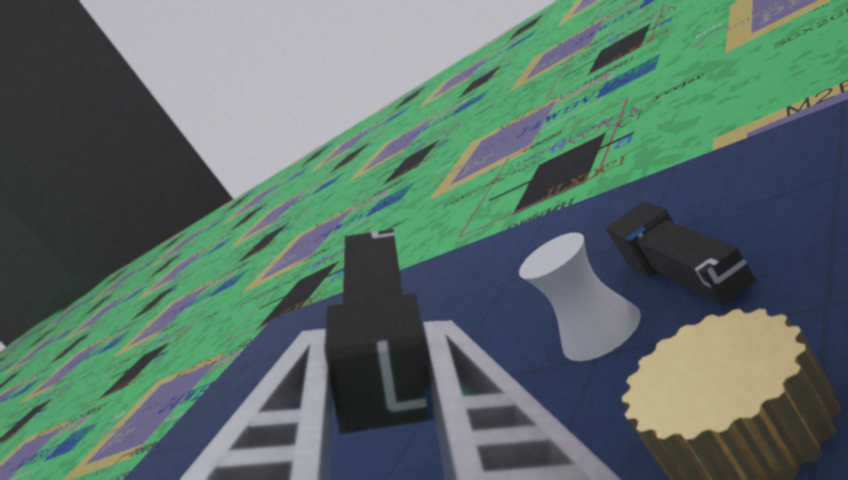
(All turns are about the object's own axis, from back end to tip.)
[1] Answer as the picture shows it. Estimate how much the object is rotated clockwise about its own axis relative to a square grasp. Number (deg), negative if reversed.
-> -5

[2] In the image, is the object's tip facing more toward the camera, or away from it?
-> away
